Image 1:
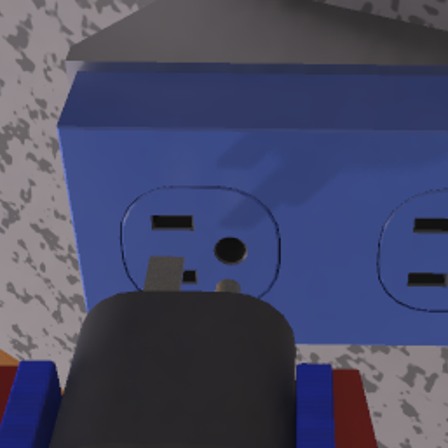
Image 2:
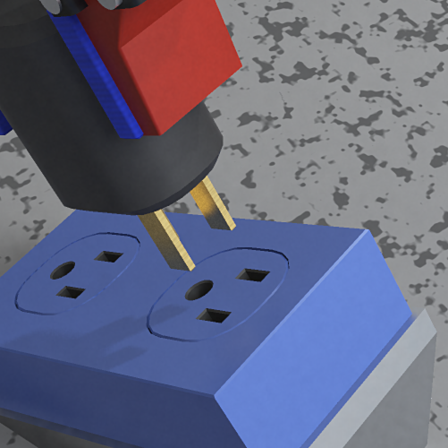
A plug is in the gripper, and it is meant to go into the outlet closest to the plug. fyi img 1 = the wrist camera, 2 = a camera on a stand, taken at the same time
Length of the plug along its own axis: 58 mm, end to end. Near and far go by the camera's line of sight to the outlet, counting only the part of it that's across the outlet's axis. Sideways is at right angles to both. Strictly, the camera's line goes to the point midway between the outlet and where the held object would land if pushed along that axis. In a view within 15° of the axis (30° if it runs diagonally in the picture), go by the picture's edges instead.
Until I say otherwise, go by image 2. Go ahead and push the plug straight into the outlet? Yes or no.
Yes. It's lined up and straight, so guide it straight in.
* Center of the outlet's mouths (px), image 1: (200, 250)
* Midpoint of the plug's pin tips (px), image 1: (197, 287)
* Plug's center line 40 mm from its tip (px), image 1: (177, 435)
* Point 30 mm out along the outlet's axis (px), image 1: (188, 346)
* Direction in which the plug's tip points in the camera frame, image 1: [0.01, -0.69, 0.73]
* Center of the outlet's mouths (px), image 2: (217, 292)
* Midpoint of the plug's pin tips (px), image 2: (188, 246)
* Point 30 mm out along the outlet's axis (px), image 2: (145, 176)
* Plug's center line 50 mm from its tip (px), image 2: (58, 32)
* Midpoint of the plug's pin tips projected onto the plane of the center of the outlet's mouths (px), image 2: (216, 292)
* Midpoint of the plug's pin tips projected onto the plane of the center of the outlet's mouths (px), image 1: (202, 250)
